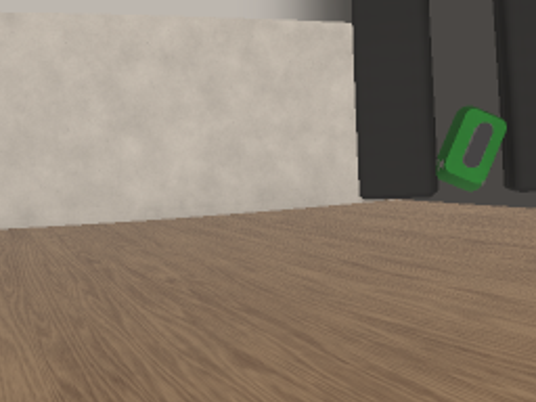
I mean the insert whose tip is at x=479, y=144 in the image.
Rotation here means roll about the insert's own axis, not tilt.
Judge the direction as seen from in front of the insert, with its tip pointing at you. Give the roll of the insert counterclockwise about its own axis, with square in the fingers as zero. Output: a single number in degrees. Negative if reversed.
-26
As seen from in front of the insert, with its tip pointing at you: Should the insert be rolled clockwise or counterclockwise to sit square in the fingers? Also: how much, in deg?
Counterclockwise, 26°
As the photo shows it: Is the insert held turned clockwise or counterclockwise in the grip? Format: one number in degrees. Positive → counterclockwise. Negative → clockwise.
-26
